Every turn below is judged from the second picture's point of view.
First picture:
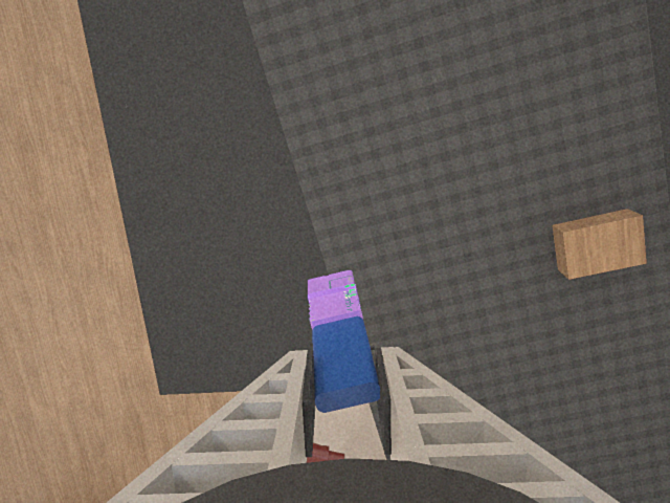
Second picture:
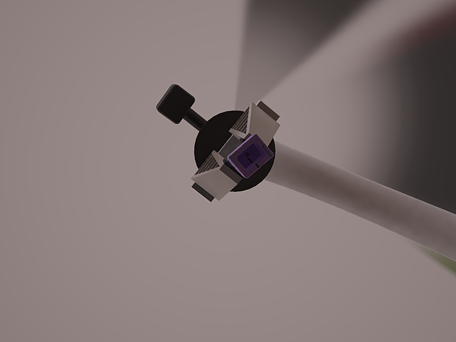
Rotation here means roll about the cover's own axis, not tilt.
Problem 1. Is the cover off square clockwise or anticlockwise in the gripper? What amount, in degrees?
Clockwise, 10.6°
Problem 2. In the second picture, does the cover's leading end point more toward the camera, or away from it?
Toward
